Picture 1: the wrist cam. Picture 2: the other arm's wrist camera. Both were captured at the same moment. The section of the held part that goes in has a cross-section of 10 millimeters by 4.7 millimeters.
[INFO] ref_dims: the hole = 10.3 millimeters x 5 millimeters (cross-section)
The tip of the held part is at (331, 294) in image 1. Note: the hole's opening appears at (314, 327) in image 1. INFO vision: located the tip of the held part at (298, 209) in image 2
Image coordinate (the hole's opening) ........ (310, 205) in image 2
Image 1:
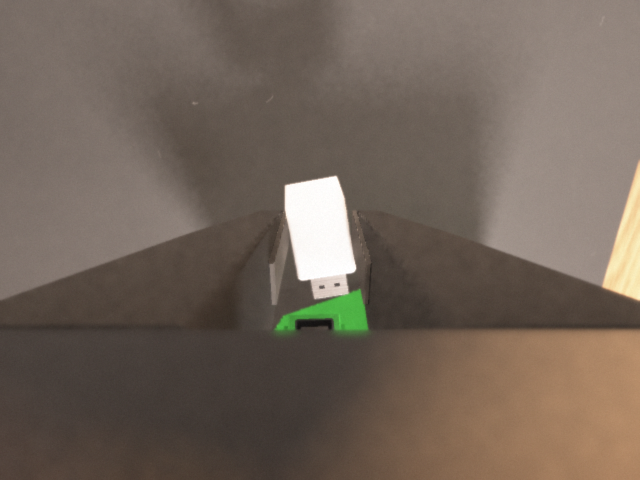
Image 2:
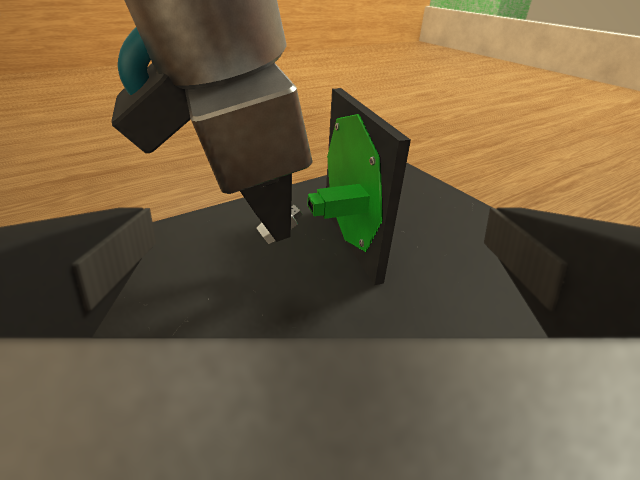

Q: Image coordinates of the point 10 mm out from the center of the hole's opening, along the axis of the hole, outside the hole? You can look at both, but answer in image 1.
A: (314, 303)
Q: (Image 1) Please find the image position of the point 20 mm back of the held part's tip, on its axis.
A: (319, 227)
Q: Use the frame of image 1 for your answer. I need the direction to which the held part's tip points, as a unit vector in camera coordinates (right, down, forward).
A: [0.17, 0.97, 0.16]
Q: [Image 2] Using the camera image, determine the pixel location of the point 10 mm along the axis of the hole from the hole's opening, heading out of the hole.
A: (297, 206)
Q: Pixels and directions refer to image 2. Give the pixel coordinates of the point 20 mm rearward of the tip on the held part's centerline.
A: (276, 225)
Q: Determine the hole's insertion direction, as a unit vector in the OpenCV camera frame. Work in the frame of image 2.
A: [0.95, -0.15, 0.28]
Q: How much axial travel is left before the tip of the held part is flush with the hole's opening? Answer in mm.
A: 8 mm
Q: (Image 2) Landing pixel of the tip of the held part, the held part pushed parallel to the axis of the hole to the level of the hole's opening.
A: (308, 208)
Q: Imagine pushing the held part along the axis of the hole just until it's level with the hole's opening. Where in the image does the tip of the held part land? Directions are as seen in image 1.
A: (331, 311)
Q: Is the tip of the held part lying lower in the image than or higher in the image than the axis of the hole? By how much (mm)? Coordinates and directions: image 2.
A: 2 mm lower
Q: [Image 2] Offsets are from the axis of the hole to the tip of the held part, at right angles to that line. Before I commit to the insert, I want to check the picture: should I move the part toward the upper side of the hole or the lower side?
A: Move it toward the upper side in the picture.
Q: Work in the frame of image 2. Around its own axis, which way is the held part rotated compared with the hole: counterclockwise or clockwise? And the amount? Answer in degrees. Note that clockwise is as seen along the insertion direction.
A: 2° clockwise
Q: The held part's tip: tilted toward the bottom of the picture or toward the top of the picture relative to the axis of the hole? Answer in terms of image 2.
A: up
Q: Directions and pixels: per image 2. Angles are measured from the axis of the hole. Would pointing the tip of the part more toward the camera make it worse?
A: Yes
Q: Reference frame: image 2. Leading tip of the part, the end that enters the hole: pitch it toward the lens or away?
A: Away
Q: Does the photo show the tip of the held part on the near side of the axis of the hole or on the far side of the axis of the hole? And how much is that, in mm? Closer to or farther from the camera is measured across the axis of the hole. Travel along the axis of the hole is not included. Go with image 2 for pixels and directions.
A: 7 mm to the far side
